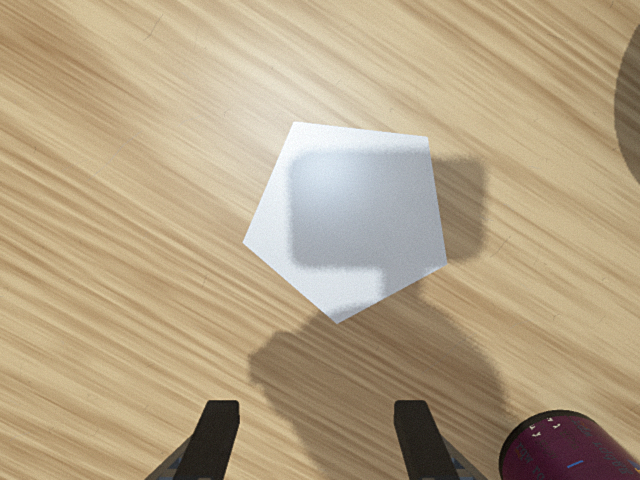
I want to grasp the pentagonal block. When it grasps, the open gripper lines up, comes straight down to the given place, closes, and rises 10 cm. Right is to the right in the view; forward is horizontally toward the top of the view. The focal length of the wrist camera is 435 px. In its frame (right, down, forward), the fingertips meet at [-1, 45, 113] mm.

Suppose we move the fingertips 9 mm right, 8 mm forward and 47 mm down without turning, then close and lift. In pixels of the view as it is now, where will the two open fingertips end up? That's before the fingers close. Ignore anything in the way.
[285, 317] and [395, 317]

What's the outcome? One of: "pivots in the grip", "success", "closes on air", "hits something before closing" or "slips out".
closes on air
